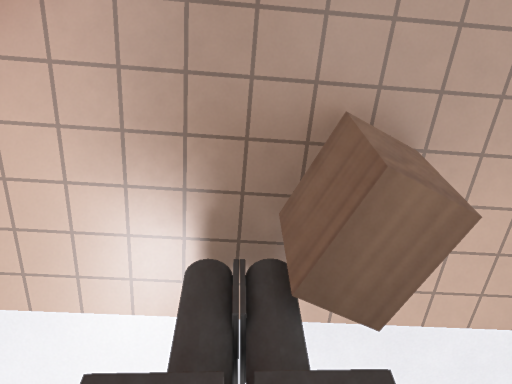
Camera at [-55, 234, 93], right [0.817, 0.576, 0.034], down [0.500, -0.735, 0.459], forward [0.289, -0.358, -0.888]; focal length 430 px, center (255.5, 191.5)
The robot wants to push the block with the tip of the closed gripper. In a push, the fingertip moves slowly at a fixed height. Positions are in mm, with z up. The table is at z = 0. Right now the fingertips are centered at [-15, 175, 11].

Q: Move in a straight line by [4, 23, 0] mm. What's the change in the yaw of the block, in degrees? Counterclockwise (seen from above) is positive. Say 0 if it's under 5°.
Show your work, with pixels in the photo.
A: The push goes from [239, 296] to [312, 239].
In the photo, it goes mostly right.
The center of mass is at [361, 215]. Projected to the push's height, it's at [357, 205].
The push's line passes through the center of mass.
Pushing right, through the center of mass, slides it with almost no turn.
Answer: 0
